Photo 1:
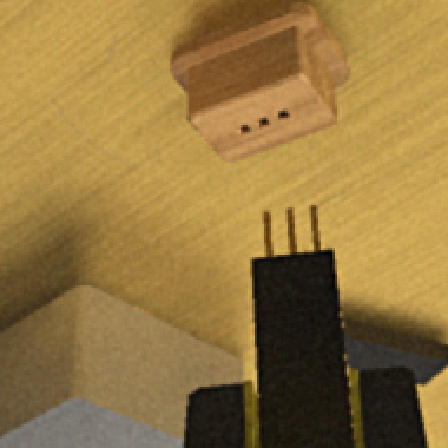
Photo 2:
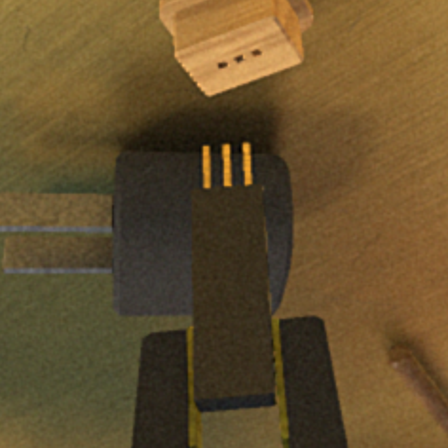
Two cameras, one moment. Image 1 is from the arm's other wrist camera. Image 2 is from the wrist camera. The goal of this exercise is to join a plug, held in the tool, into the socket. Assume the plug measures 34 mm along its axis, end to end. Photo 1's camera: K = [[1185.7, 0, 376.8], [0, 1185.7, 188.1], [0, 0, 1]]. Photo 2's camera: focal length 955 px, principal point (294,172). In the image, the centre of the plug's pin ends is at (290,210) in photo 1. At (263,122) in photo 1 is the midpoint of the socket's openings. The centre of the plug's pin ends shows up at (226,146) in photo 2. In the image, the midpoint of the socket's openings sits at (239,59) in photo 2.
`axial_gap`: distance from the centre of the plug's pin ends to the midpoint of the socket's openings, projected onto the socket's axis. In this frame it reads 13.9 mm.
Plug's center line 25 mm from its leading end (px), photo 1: (306,412)

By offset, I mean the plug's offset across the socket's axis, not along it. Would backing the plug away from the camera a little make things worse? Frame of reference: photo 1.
No

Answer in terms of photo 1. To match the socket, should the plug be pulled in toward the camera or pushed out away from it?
Pushed out

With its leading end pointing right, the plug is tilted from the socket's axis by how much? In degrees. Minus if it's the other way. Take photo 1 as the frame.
-1
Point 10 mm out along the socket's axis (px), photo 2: (243,116)

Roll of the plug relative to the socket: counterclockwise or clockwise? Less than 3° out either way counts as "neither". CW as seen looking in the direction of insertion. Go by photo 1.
Clockwise

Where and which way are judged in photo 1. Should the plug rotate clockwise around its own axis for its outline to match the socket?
No

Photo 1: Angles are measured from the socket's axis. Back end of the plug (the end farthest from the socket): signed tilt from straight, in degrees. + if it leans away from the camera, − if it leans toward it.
-3°

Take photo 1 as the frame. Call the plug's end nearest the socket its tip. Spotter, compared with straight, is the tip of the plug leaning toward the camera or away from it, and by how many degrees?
Away from the camera, 3°
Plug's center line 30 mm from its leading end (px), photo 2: (234,369)
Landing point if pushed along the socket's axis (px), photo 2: (222,65)
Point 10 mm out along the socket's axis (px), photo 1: (266,190)
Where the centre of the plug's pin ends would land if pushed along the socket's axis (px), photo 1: (284,115)

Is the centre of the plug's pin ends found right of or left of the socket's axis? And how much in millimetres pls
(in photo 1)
Right, 2 mm
